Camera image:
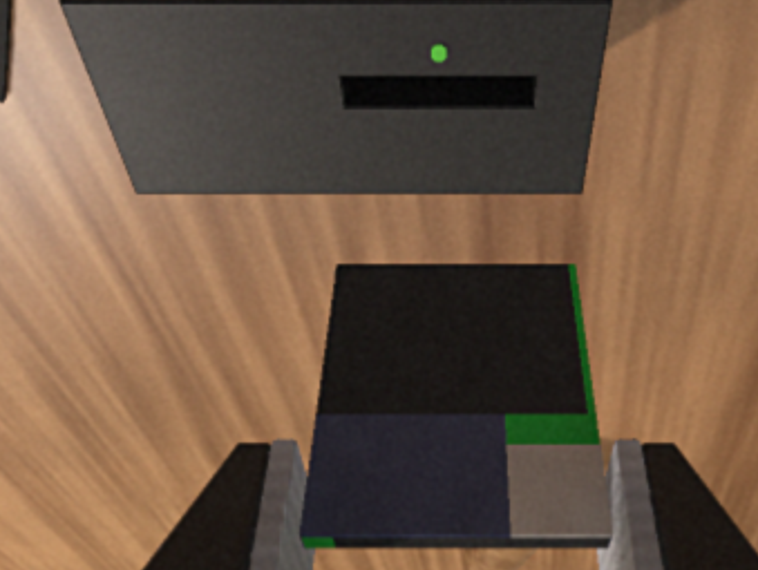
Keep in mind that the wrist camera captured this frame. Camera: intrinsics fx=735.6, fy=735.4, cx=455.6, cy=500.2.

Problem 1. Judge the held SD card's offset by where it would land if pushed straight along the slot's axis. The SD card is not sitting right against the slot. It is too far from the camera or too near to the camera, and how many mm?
Too near to the camera, by 2.6 mm.
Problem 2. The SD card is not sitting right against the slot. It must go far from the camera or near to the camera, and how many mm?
Far from the camera, by 2.6 mm.
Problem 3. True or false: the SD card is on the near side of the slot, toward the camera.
True
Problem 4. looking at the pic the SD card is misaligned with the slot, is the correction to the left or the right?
to the left
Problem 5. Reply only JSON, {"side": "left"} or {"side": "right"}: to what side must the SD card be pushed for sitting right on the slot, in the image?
{"side": "left"}
